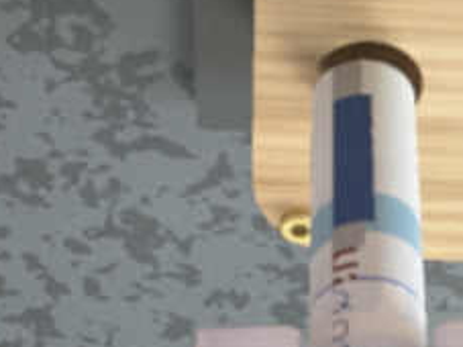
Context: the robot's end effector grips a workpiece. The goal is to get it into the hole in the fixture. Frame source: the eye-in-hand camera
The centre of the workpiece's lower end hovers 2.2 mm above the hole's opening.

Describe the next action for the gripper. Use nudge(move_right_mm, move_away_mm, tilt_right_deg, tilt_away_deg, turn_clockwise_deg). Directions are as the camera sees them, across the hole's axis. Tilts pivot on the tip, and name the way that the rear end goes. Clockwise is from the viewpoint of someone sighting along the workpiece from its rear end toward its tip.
nudge(0.5, 0.3, 0, 0, 0)
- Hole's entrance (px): (367,85)
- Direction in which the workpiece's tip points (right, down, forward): [-0.01, -0.79, 0.62]
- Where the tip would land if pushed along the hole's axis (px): (362,83)
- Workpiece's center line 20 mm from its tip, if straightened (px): (365,239)
